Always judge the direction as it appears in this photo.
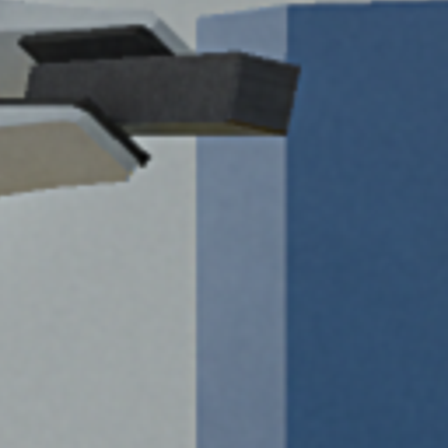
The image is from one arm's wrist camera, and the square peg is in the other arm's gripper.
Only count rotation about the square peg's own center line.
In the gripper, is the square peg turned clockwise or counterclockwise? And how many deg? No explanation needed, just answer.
counterclockwise, 28.8°
